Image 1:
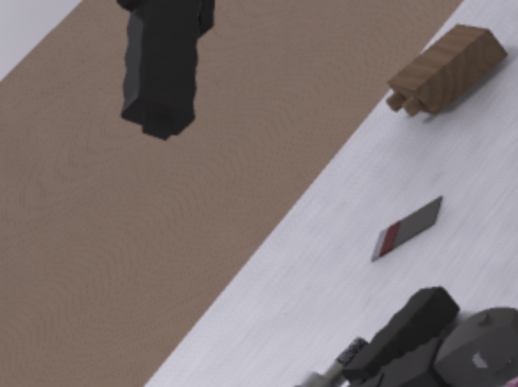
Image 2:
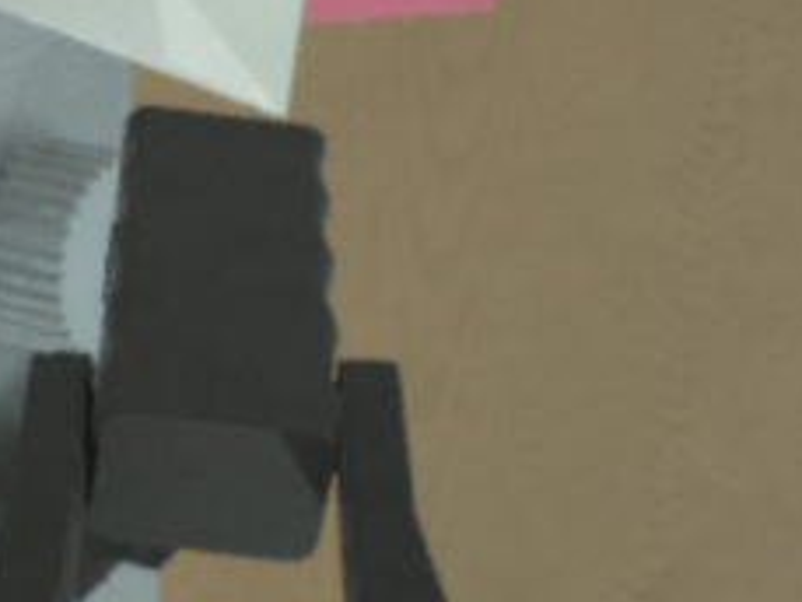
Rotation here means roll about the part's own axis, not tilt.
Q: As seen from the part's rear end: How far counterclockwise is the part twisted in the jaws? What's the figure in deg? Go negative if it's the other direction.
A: -7
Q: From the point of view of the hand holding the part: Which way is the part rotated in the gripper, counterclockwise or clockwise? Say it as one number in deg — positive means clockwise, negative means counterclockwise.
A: 7
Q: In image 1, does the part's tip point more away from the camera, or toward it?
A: Toward
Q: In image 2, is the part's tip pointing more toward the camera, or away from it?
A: Away
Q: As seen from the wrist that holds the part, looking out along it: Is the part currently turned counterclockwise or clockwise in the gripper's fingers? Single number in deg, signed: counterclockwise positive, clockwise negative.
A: -7
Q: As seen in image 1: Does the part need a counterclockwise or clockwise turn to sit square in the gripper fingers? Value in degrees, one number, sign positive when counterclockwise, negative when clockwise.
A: -7
